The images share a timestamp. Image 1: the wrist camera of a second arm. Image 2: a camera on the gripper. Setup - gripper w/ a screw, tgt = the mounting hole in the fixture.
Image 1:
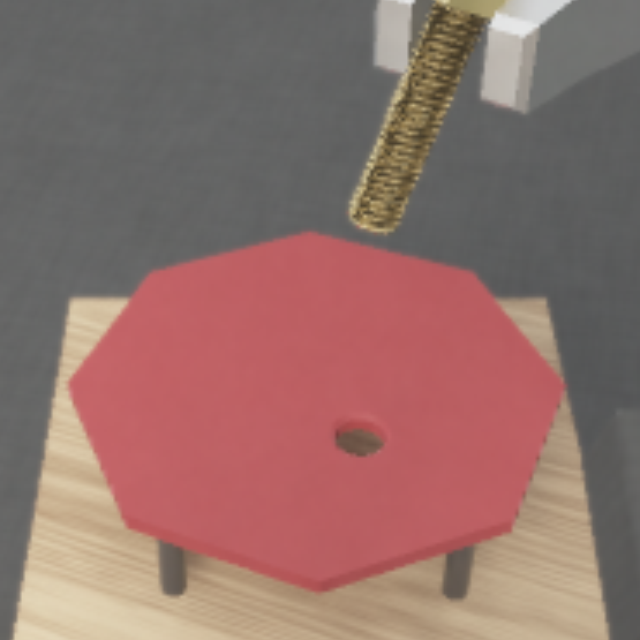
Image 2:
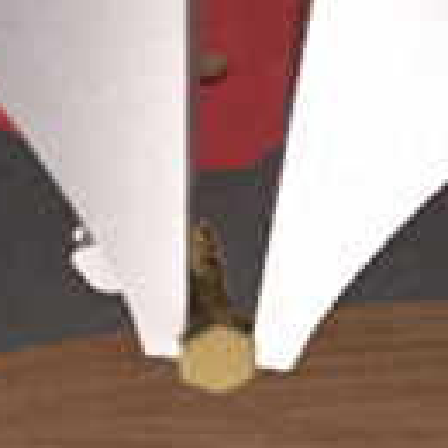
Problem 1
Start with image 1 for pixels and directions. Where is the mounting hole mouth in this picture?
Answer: (360, 434)
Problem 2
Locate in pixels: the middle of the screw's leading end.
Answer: (371, 221)
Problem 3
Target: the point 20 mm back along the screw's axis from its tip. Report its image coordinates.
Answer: (422, 100)
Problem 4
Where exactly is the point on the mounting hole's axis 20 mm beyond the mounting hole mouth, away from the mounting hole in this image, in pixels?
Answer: (366, 351)
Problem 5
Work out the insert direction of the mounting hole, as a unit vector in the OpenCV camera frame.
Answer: [0.04, 0.72, 0.69]
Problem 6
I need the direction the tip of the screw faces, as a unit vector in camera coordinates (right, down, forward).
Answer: [-0.29, 0.80, 0.53]
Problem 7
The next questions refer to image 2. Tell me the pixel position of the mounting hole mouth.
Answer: (206, 69)
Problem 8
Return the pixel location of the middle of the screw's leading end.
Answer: (195, 237)
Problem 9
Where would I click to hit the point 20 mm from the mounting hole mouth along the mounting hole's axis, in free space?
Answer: (200, 124)
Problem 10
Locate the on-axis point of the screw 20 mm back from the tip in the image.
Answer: (206, 291)
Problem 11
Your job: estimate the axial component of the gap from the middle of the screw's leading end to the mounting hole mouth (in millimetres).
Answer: 49.8
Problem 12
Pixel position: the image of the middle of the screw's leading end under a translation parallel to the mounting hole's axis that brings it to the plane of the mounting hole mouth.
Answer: (211, 81)
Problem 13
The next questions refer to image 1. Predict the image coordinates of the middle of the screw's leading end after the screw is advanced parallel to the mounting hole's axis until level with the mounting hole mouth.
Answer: (355, 450)
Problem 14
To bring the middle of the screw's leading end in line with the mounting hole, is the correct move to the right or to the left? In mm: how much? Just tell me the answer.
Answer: 0.6 mm right
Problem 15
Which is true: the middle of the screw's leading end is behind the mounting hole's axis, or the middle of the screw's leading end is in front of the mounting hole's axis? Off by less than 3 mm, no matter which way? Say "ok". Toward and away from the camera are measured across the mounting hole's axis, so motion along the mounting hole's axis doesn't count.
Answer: in front
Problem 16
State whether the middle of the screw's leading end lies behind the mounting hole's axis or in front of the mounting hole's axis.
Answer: in front
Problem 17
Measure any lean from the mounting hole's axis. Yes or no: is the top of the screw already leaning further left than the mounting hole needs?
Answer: no
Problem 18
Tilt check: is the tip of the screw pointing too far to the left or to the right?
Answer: left
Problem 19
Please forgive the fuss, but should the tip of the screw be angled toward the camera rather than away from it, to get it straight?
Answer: No
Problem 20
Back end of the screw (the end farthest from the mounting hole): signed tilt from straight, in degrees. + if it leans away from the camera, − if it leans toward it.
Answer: 13°
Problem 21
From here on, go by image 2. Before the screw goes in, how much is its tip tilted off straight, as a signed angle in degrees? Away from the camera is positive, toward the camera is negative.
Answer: +20°
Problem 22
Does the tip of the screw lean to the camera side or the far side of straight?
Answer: It leans to the far side, by 20°.
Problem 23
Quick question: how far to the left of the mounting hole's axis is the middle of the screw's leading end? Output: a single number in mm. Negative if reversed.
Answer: -1.5
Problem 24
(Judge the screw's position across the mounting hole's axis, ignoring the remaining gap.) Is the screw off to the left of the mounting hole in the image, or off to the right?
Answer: It's off to the right.
